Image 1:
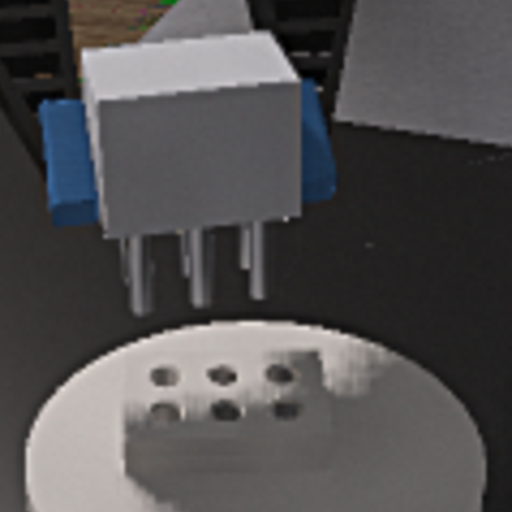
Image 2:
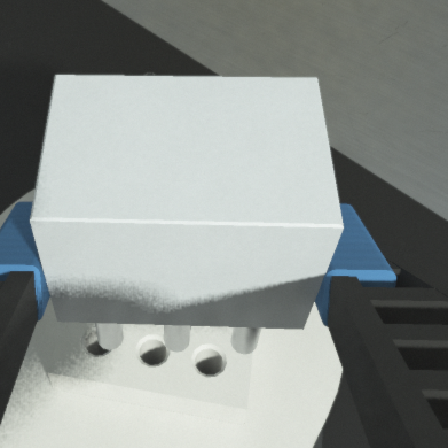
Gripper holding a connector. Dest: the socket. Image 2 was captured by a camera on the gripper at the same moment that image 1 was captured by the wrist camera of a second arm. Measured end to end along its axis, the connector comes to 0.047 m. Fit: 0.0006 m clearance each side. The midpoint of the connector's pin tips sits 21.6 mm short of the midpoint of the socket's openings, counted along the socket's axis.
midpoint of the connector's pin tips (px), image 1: (196, 285)
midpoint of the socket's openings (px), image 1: (225, 392)
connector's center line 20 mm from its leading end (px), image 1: (192, 195)
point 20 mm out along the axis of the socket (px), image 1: (225, 310)
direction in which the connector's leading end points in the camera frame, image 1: [0.01, 0.85, 0.53]
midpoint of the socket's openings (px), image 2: (158, 325)
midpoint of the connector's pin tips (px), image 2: (177, 309)
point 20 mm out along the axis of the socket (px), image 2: (155, 277)
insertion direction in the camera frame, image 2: [0.05, 0.64, 0.77]
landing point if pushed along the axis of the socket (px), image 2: (177, 358)
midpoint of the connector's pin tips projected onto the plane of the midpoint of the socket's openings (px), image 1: (197, 373)
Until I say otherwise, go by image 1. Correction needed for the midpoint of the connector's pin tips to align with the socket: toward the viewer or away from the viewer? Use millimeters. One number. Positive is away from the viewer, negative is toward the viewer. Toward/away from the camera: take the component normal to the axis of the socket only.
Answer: -7
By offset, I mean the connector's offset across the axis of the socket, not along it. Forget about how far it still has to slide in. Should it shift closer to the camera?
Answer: Yes
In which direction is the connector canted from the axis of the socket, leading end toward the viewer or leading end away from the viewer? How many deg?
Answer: 1 deg toward
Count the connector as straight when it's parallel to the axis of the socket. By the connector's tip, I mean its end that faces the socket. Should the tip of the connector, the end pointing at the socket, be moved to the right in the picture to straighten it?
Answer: No
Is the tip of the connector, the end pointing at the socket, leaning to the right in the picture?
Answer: Yes
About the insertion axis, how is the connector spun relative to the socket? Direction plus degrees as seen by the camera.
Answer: CCW 9°
